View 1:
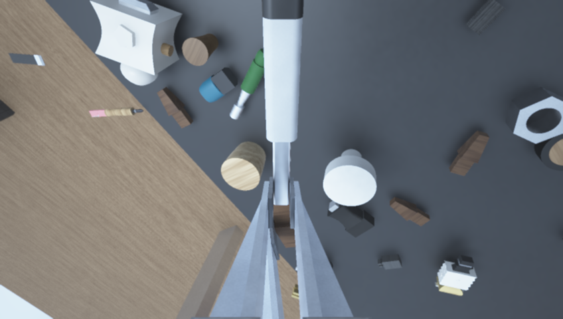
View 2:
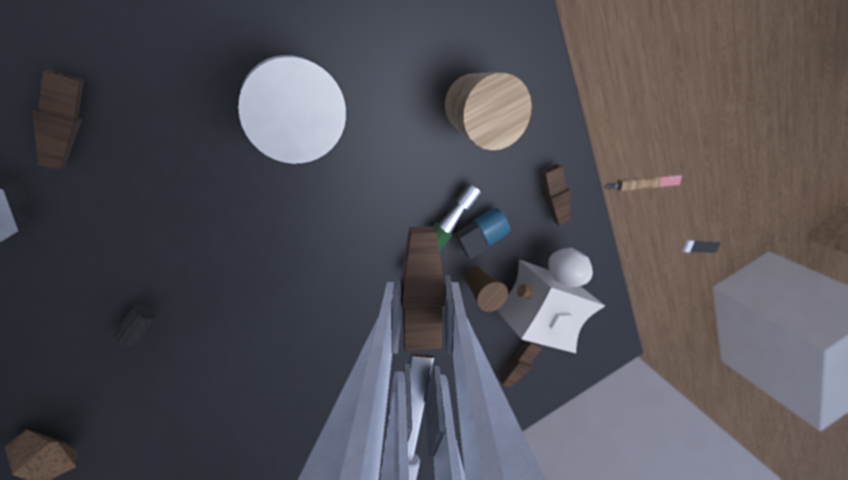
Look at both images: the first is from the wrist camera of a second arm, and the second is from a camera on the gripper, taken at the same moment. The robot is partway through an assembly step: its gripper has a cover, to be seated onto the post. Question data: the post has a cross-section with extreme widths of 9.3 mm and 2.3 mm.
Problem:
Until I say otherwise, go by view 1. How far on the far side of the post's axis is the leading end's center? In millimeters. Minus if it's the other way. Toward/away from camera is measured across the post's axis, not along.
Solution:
5.8
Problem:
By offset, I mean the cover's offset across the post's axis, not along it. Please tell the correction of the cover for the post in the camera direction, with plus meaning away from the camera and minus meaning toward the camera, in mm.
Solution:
-5.8 mm
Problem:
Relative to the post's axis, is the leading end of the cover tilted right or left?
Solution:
Left
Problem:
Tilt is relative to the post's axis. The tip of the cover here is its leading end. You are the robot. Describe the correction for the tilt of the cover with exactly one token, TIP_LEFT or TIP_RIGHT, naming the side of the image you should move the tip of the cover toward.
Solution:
TIP_RIGHT
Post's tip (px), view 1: (281, 203)
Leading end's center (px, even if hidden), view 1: (280, 197)
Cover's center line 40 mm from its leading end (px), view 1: (290, 236)
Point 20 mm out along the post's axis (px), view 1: (281, 224)
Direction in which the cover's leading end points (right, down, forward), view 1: [-0.17, -0.75, -0.63]
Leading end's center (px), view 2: (422, 344)
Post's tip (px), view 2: (422, 355)
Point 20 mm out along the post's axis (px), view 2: (431, 309)
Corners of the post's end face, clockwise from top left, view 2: (410, 353), (433, 355), (434, 358), (411, 356)
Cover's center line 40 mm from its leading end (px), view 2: (422, 249)
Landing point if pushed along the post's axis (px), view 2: (421, 347)
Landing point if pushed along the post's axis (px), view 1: (280, 196)
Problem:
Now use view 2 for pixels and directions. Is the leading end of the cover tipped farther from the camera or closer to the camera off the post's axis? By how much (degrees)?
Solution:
Farther, 2°
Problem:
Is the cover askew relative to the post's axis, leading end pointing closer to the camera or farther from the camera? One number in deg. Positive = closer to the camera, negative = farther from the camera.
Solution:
-2
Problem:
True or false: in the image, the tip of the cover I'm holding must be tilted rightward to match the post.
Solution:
False
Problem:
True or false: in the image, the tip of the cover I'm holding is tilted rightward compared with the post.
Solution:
True
